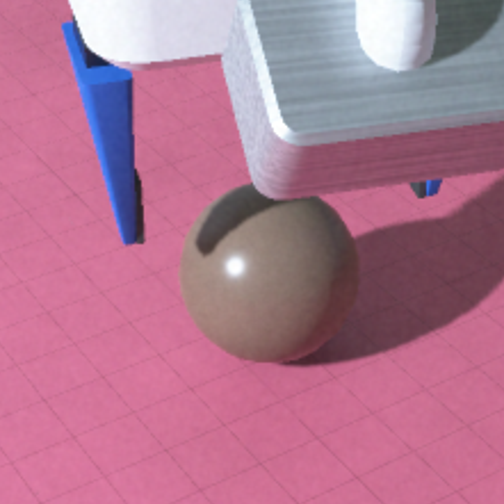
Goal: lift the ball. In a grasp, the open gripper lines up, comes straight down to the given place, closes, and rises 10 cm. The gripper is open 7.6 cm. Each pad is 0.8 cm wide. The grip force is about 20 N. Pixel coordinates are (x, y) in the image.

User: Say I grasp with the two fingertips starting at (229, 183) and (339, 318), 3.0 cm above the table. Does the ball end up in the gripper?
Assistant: Yes.
